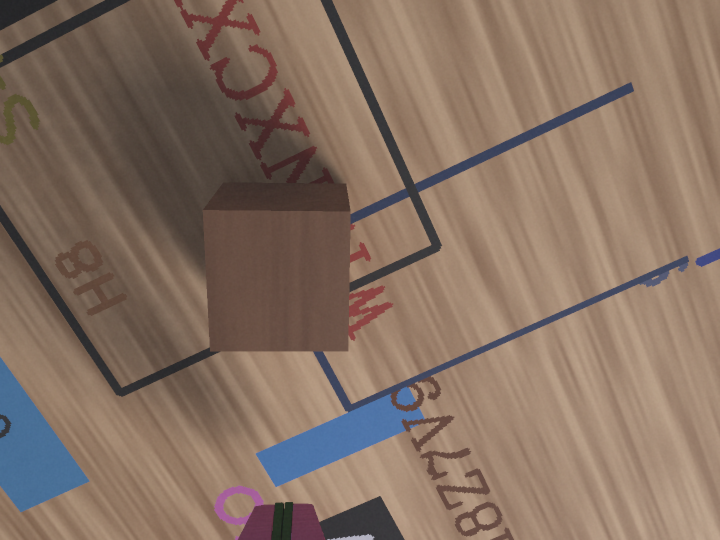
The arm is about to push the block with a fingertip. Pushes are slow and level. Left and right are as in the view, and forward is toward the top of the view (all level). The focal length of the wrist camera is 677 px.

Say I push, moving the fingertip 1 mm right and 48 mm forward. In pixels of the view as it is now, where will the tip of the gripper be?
[282, 297]

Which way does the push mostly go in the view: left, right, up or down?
up

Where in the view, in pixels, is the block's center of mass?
[282, 262]

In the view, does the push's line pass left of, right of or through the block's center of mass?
Through it

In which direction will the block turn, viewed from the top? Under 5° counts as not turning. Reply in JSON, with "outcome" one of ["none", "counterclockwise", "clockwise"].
{"outcome": "none"}
